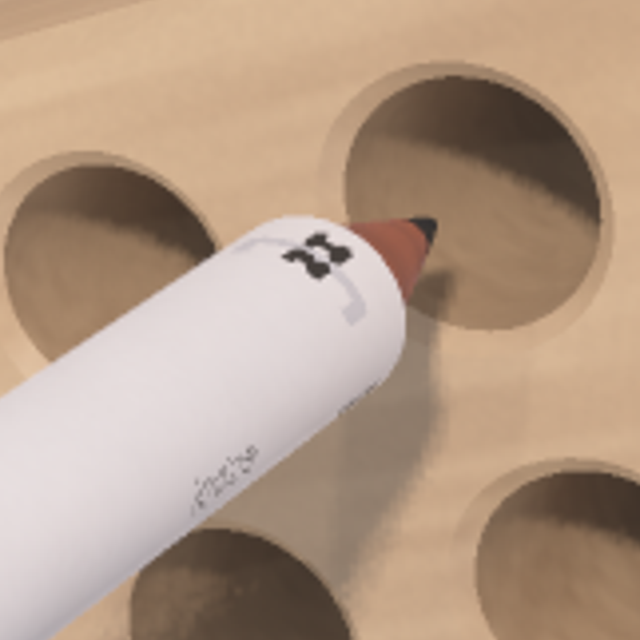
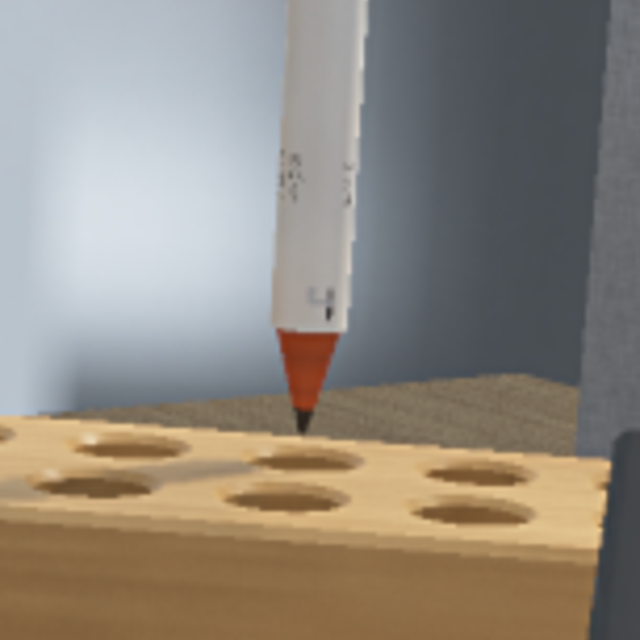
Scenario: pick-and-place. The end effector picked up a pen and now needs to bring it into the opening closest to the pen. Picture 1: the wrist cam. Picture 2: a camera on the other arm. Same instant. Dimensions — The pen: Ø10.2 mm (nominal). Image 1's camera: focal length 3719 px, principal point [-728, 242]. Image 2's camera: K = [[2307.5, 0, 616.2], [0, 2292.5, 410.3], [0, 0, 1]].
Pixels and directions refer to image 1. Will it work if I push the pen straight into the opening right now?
Yes. It's lined up and straight, so slide it straight in.
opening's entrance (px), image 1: [460, 210]
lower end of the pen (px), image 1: [429, 225]
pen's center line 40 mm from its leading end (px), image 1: [72, 482]
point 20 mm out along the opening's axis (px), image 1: [300, 324]
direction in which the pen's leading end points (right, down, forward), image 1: [0.64, -0.30, 0.71]
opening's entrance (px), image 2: [302, 458]
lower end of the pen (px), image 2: [302, 433]
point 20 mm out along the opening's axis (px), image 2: [311, 311]
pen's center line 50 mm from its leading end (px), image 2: [324, 57]
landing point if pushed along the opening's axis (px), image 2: [300, 458]
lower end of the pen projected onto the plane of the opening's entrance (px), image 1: [455, 206]
